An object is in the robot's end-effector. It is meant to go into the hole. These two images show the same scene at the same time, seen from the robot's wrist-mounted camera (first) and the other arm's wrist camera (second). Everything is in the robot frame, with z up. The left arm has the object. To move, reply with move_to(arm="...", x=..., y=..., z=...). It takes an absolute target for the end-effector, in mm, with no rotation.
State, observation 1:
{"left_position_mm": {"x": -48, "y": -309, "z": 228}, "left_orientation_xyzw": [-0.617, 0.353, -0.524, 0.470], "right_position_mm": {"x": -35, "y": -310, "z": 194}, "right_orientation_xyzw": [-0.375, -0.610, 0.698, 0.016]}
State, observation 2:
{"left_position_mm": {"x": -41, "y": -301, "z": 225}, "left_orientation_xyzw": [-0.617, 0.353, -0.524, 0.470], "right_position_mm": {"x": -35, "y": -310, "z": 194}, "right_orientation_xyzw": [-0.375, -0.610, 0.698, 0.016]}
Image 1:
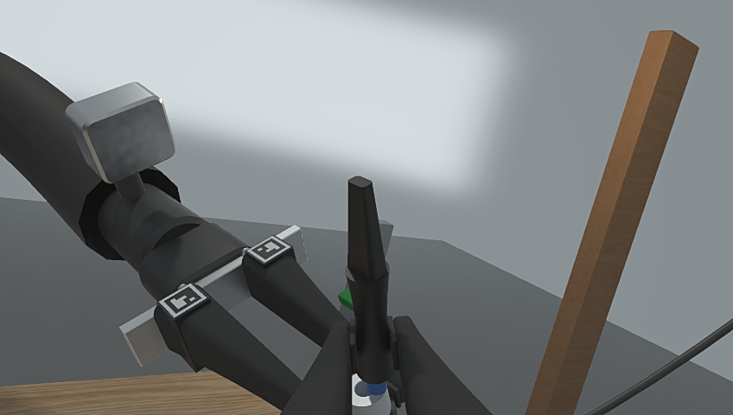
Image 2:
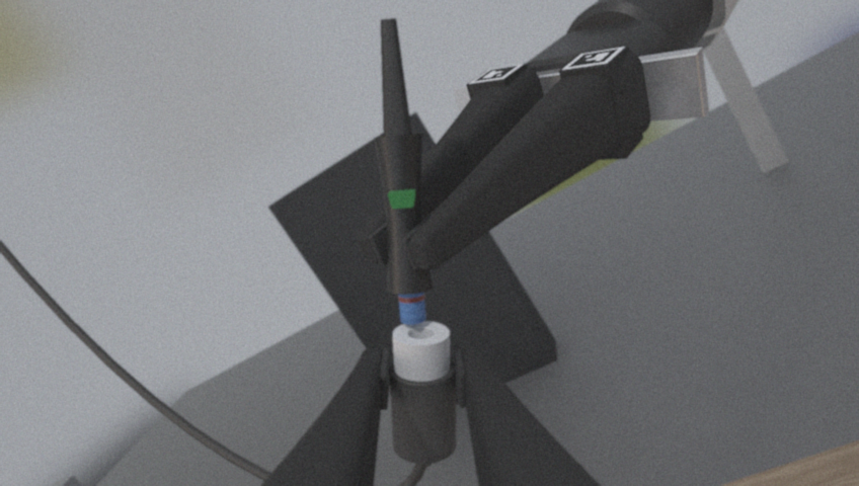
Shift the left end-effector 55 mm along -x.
move_to(arm="left", x=-96, y=-301, z=225)

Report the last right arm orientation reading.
[-0.375, -0.610, 0.698, 0.016]
